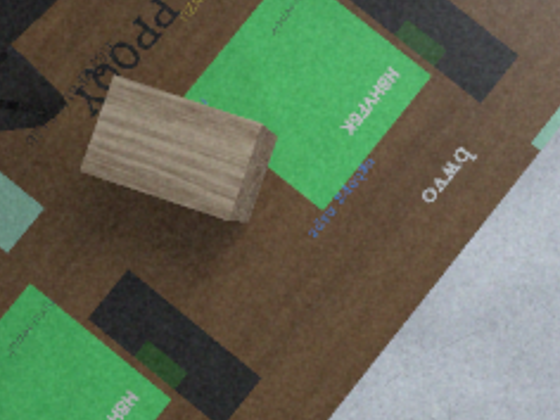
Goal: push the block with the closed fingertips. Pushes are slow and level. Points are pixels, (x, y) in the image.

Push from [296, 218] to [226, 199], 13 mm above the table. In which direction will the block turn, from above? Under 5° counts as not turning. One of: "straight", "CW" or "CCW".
CW

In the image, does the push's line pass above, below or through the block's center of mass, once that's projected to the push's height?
Below it

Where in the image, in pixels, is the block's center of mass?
[185, 152]

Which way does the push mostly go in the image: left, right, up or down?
left
